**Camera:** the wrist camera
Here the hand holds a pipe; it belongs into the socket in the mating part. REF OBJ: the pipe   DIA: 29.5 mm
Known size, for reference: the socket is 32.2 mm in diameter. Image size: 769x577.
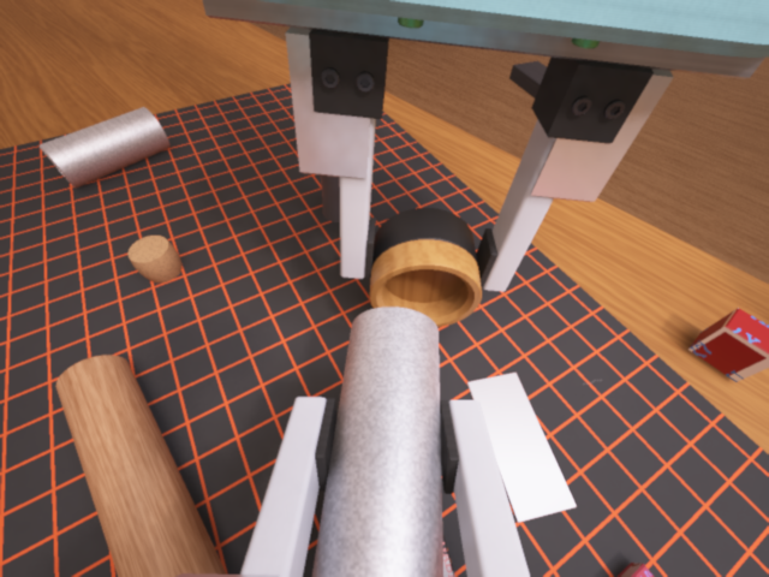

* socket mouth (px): (424, 300)
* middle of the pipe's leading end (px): (394, 332)
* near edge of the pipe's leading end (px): (393, 306)
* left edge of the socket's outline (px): (381, 300)
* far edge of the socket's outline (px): (423, 323)
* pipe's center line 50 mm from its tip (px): (383, 502)
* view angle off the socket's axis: 55°
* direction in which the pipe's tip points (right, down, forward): [0.08, -0.78, 0.62]
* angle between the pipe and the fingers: 23°
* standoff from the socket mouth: 15.2 mm
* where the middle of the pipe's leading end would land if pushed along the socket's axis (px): (395, 295)
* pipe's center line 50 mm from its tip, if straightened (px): (389, 503)
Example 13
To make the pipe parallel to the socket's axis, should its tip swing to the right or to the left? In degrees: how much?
left, 2°
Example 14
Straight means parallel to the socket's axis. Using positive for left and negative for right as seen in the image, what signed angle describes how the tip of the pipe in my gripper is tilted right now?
-2°
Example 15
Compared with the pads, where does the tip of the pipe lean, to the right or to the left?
right
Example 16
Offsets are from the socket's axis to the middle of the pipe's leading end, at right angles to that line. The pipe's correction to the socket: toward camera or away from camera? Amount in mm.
Away from camera, 3.0 mm.
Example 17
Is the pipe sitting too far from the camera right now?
No
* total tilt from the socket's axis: 2°
